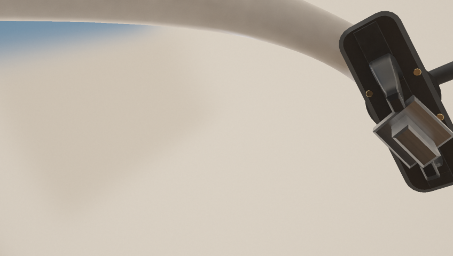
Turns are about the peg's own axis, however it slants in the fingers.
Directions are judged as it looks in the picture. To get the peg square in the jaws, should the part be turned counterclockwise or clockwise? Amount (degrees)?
18 degrees clockwise
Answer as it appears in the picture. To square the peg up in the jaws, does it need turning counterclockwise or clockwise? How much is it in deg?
18 degrees clockwise
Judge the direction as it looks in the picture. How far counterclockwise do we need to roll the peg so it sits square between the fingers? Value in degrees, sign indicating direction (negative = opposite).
-18
